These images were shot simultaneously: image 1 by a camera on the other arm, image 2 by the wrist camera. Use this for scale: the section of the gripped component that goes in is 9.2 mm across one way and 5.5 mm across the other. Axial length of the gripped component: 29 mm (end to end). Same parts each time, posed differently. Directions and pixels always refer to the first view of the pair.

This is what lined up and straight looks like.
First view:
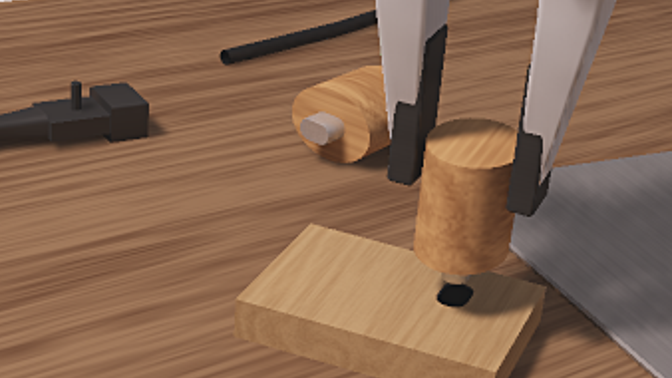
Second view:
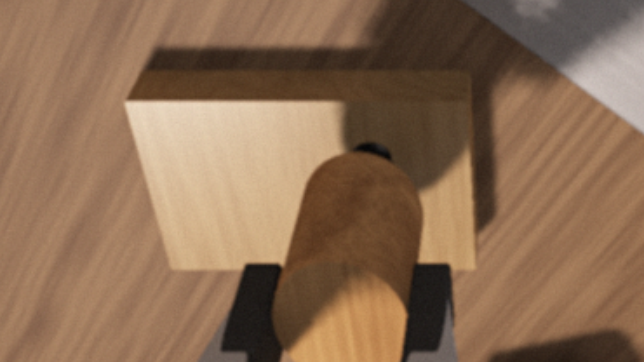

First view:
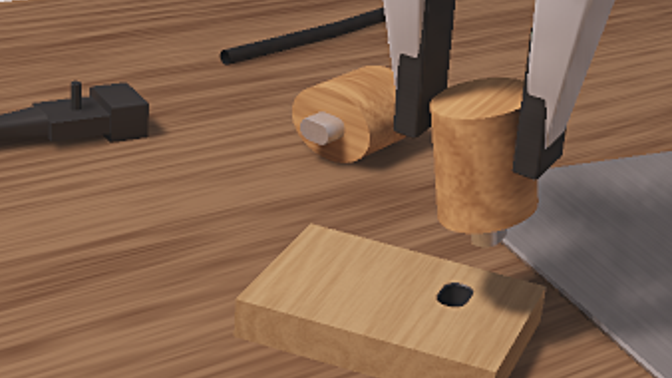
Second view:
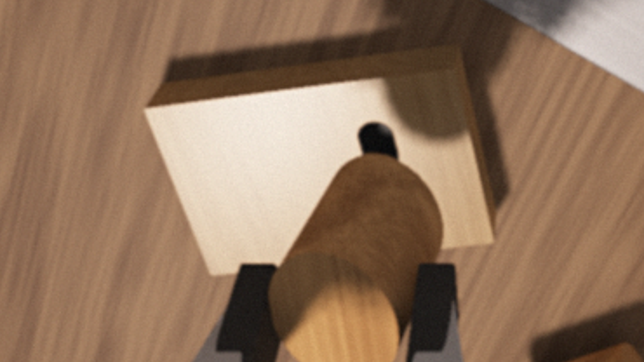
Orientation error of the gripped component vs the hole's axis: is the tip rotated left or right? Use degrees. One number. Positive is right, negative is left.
10
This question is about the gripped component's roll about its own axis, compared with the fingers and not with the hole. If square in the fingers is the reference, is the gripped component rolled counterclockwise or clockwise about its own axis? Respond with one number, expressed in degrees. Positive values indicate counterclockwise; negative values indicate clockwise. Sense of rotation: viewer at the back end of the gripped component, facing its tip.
2
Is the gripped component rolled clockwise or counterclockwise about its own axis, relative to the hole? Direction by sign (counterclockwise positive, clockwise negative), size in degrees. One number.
-7
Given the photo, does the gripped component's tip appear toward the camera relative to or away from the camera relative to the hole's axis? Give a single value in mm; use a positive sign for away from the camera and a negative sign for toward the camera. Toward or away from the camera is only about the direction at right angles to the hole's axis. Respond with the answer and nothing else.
-1.4
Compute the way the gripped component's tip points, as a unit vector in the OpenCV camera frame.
[0.05, 0.90, 0.44]

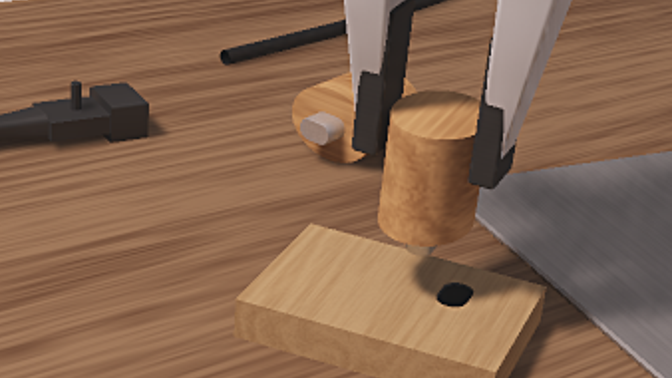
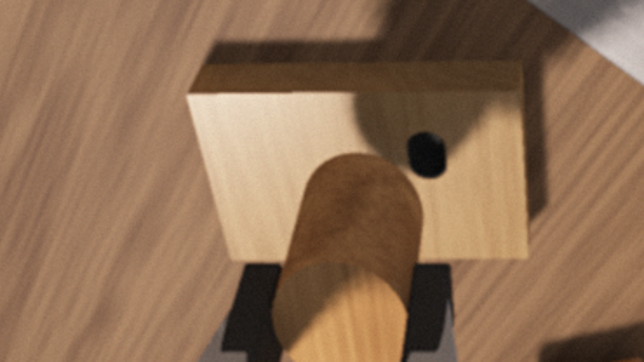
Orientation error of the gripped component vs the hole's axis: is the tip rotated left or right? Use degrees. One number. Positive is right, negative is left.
-1
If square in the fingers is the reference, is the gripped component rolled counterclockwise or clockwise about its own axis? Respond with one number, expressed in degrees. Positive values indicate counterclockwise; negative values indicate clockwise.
0
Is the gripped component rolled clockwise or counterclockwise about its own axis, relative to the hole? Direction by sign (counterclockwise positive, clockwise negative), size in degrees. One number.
-2
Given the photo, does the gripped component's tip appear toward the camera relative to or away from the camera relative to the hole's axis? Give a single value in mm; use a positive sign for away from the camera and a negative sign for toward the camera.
3.0
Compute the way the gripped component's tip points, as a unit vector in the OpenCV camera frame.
[-0.15, 0.85, 0.50]

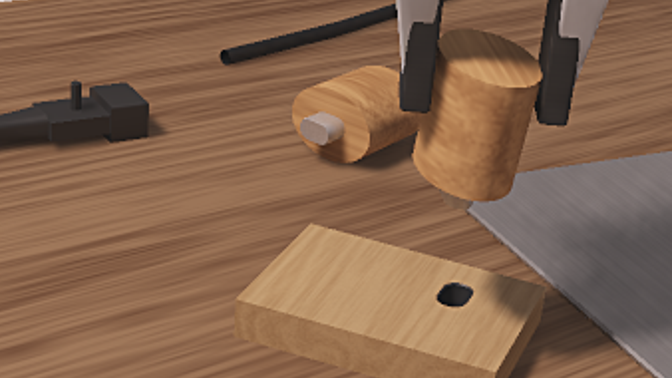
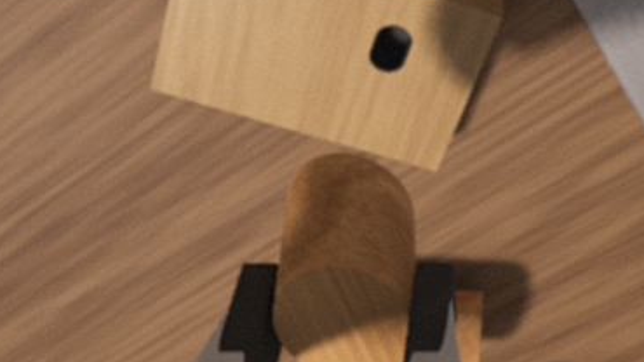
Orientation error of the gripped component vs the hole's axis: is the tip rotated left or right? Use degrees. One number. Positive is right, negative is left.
-6
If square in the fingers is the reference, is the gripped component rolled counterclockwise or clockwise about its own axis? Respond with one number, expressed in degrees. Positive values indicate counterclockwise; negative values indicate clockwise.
12
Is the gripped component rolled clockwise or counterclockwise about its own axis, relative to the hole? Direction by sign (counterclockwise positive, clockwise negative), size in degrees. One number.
33
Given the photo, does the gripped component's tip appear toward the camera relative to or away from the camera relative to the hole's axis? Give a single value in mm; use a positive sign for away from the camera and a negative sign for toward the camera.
-8.6
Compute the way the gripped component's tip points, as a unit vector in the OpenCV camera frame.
[-0.23, 0.83, 0.51]

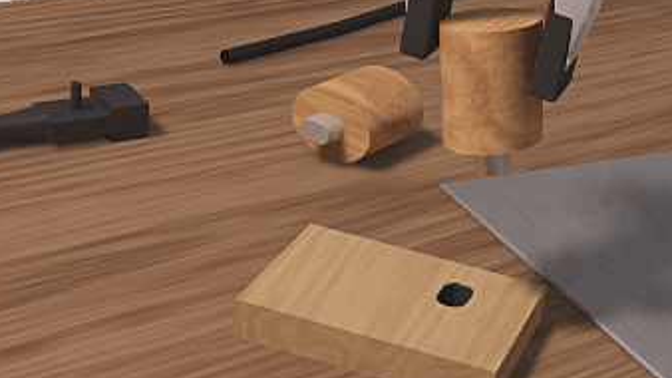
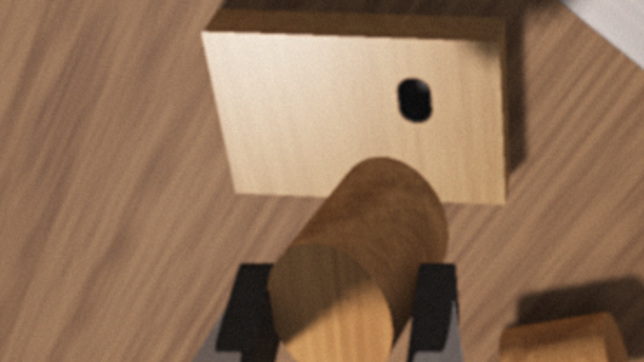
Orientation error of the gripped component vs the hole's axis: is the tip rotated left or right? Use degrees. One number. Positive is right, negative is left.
9
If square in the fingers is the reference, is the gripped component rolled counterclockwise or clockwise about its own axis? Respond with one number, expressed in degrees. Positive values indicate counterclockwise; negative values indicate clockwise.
-1
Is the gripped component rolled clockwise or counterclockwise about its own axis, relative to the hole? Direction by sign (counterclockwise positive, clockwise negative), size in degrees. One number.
-1
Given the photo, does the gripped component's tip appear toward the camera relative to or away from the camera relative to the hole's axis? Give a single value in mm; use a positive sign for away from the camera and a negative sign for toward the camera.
-0.6
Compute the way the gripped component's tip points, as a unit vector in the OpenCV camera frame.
[0.02, 0.93, 0.36]

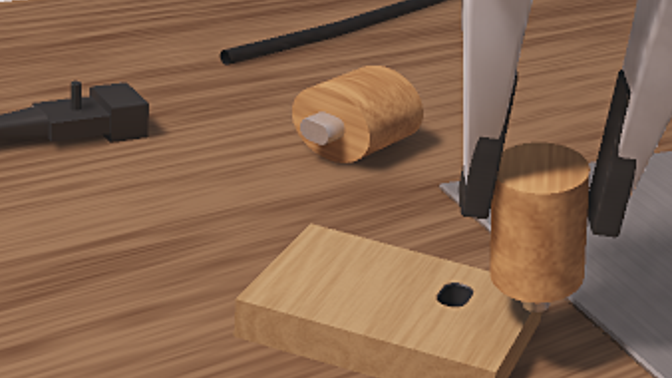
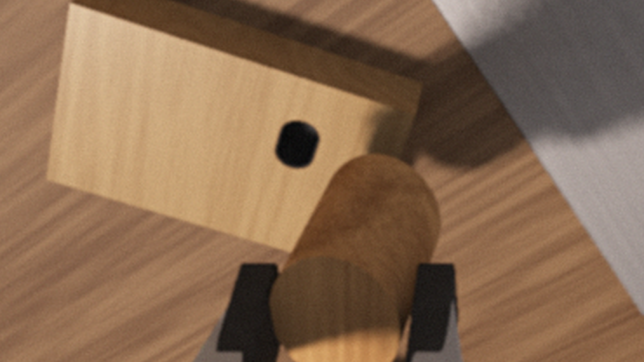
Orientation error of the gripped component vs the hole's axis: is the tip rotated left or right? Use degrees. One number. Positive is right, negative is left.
7
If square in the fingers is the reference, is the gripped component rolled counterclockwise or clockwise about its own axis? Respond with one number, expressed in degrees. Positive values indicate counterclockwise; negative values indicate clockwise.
-7
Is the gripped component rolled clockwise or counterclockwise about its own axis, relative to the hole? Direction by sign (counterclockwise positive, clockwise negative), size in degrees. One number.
14
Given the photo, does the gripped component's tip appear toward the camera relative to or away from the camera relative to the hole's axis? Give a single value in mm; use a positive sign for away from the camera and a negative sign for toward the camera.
-3.7
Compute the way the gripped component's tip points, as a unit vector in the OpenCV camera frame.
[-0.01, 0.88, 0.47]
